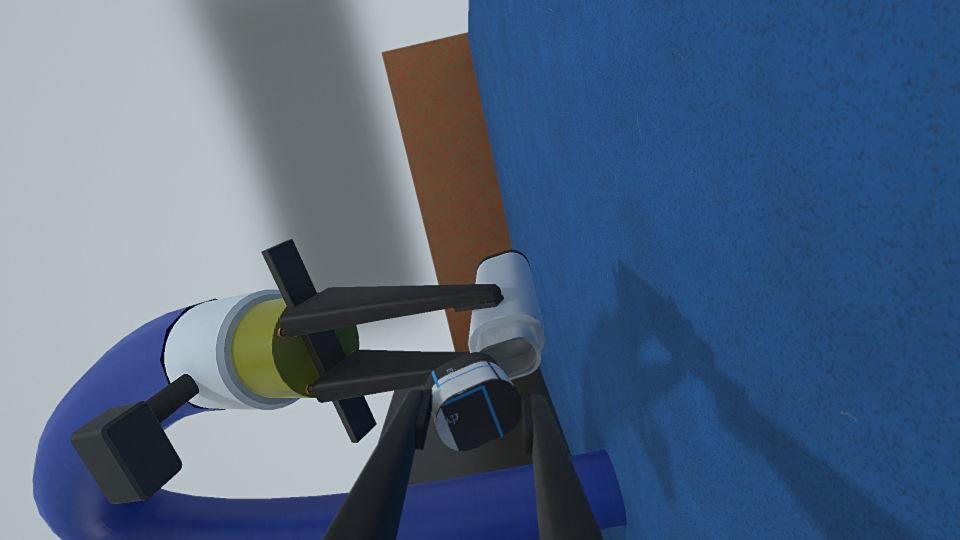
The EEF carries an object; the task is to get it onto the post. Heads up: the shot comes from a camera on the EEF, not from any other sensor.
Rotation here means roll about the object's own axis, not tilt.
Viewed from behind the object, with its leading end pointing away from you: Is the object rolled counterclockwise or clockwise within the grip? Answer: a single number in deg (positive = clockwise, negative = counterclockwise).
-21.8
